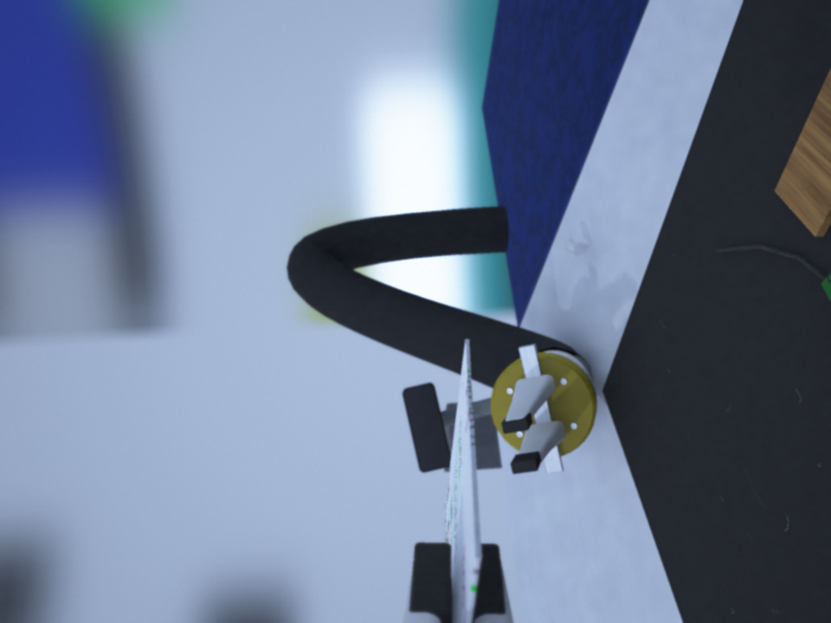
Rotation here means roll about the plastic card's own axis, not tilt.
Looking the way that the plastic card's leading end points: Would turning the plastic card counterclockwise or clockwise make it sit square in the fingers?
Counterclockwise

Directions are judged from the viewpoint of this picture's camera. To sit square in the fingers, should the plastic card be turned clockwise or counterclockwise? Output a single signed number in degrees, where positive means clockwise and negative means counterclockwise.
-6

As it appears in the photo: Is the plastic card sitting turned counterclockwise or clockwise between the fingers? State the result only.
Clockwise
